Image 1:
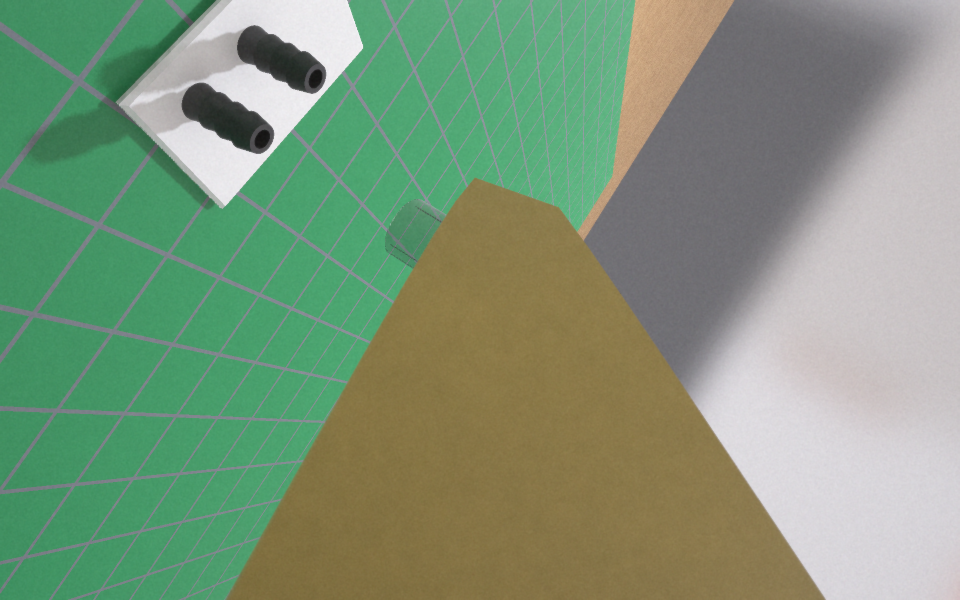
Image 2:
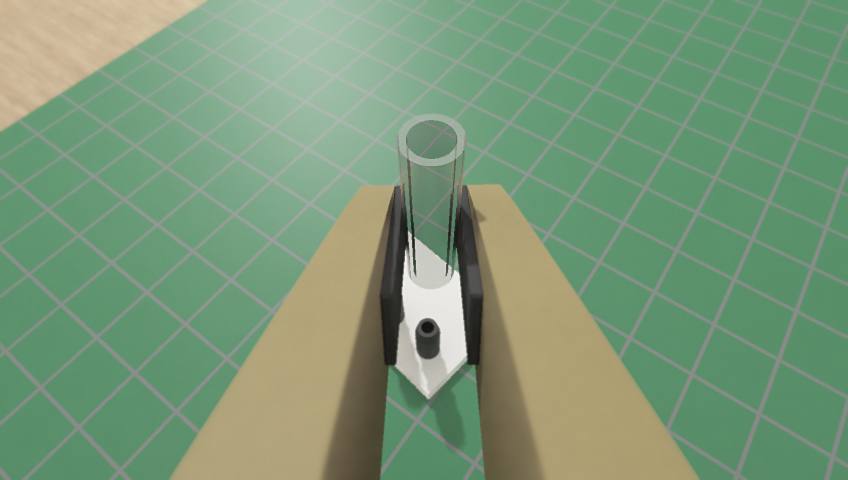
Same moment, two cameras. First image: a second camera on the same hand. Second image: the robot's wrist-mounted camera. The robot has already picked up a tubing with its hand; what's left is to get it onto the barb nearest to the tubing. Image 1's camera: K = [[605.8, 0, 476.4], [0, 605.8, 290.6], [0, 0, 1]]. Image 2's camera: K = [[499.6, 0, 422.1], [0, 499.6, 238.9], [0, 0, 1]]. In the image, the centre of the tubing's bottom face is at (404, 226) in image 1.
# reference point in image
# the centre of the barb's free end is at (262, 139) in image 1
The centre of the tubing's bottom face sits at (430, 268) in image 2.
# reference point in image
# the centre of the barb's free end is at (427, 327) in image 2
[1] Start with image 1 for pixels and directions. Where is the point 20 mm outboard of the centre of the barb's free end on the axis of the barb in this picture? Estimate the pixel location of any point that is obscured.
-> (353, 193)
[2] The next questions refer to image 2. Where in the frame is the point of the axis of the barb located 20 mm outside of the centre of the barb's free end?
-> (426, 293)
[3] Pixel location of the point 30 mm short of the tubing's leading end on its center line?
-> (431, 181)
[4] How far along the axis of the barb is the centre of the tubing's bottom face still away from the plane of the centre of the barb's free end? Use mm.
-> 29.8 mm
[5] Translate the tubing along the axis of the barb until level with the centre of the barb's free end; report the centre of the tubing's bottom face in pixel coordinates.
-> (431, 323)
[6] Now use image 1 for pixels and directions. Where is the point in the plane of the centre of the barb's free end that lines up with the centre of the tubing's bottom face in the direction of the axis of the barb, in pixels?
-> (265, 143)
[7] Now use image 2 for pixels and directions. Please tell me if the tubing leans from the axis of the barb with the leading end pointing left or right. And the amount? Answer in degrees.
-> 0°
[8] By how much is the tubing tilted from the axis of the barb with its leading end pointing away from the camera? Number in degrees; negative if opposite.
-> 1
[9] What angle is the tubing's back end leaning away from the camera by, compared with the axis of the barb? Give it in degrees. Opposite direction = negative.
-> -1
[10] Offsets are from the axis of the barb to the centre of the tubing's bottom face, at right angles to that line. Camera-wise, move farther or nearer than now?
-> Nearer
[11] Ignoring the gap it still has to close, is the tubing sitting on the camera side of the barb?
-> No
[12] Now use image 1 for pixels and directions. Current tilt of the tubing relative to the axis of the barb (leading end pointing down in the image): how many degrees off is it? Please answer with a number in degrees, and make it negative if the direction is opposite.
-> -1
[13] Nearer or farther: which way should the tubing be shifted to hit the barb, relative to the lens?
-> Nearer
